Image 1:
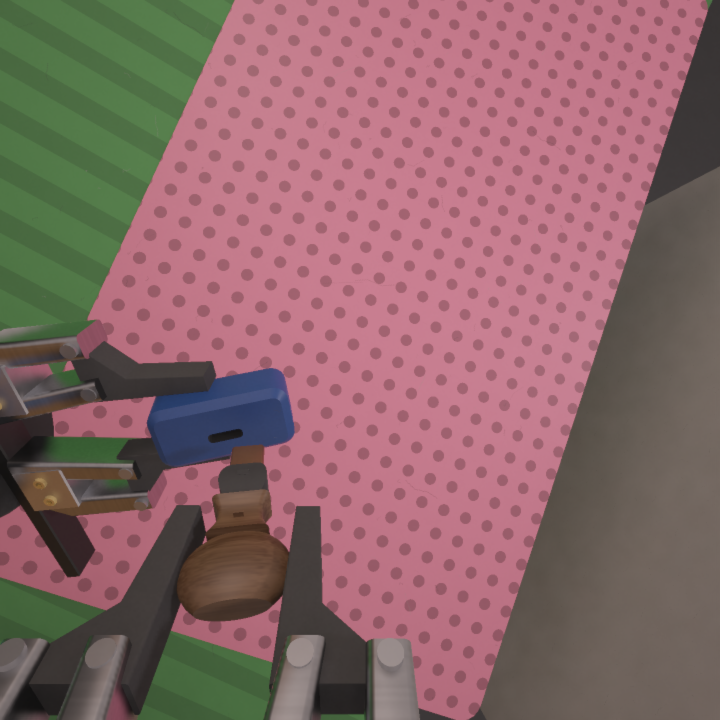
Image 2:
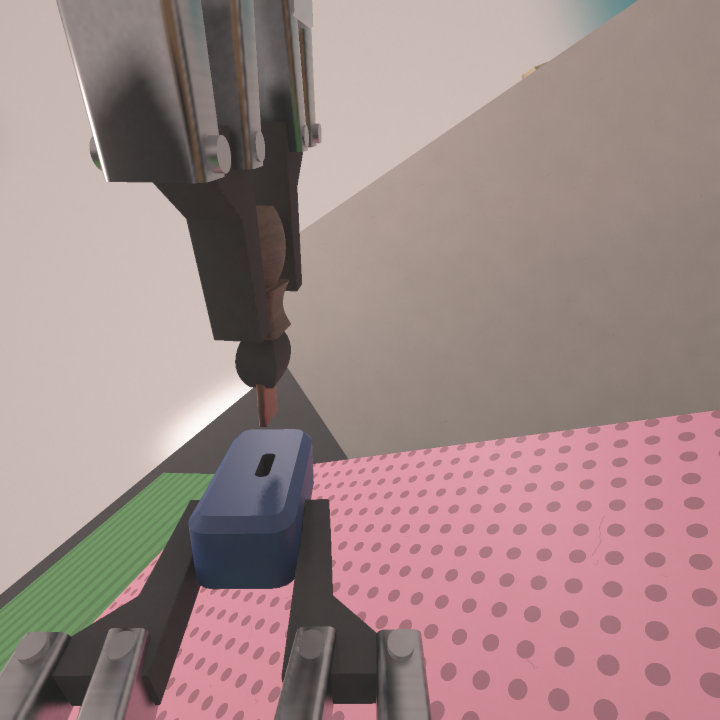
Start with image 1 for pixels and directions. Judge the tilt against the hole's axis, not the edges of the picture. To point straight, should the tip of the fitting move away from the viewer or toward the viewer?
away

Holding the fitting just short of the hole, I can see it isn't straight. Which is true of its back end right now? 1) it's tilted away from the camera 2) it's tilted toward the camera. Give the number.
1

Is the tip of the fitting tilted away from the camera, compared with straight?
No

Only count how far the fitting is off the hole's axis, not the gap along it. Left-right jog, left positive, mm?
6.9 mm

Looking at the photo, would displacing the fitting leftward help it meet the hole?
Yes

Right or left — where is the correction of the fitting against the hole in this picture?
Left

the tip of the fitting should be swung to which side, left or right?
left

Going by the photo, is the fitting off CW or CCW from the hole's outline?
It's off 7° CW.

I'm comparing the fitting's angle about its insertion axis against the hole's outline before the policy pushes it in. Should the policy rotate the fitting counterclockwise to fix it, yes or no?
Yes.

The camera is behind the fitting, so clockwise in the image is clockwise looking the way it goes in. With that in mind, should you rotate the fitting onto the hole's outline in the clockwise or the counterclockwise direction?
Rotate it in the counterclockwise direction.

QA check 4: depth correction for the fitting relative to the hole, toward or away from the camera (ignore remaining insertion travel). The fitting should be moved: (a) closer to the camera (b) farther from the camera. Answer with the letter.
b

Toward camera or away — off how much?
1.9 mm toward the camera.

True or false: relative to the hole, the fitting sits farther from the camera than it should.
False
